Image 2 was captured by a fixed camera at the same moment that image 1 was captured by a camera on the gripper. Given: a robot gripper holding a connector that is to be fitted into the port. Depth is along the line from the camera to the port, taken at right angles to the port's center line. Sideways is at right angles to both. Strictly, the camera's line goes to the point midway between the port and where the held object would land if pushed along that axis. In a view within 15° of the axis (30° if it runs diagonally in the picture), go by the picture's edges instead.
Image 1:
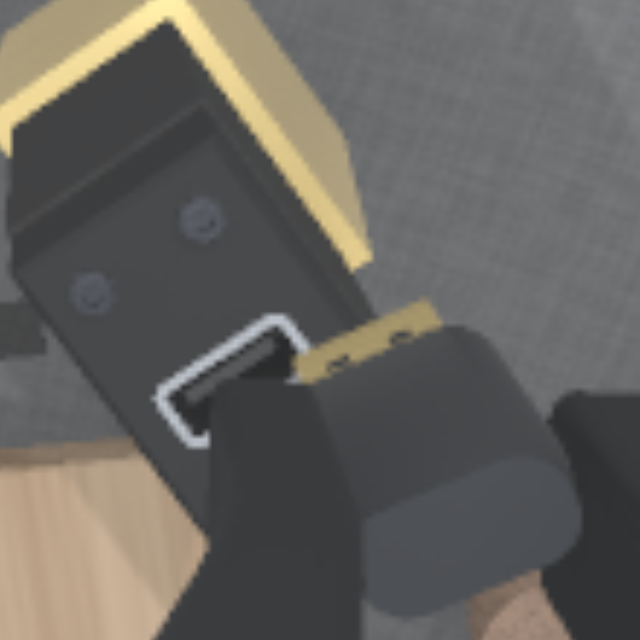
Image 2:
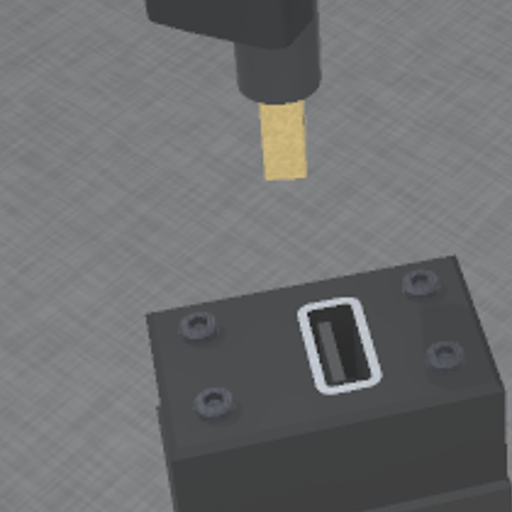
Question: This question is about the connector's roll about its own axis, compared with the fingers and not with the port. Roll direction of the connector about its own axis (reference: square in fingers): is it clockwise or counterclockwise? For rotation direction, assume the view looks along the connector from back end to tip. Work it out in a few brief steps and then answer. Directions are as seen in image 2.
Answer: Across its tip, its midline runs from [265, 147] to [306, 145]
Square in the fingers, that would run from [267, 141] to [304, 151]
So it's rolled about 28° counterclockwise
Answer: counterclockwise
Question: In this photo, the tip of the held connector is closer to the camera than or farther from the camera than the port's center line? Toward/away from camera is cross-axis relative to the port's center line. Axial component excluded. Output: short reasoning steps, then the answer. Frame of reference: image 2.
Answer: Image 2: tip at [285, 146], port at [339, 344]
Image 1: tip at [369, 351], port at [236, 381]
Let g be the gap along the axis, d the offset away from image 2's camera, and s the offset to the right in image 2
s ≈ -3.8 mm
In image 2 it looks 22.4 mm out along the axis: 0.71 g + 0.7 d + 0.01 s = 22.4
In image 1 it looks 11.1 mm across the axis (right is positive): 0.98 d + 0.21 s = 11.1
Solving: g = 19.6 mm, d = 12.1 mm
Answer: farther
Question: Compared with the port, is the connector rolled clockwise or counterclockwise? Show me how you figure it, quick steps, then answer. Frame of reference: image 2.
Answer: Across its tip, its midline runs from [265, 147] to [306, 145]
Matched to the port, that would run from [265, 149] to [305, 143]
So it's rolled about 9° clockwise
Answer: clockwise
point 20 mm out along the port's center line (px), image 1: [259, 458]
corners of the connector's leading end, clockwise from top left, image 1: [290, 357], [426, 297], [449, 344], [314, 404]
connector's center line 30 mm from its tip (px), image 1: [442, 495]
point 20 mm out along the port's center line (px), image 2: [327, 209]
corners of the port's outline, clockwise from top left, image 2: [306, 311], [350, 302], [373, 379], [326, 388]
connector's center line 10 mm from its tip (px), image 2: [280, 74]
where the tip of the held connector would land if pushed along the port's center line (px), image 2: [298, 275]
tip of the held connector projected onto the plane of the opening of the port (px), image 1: [336, 286]
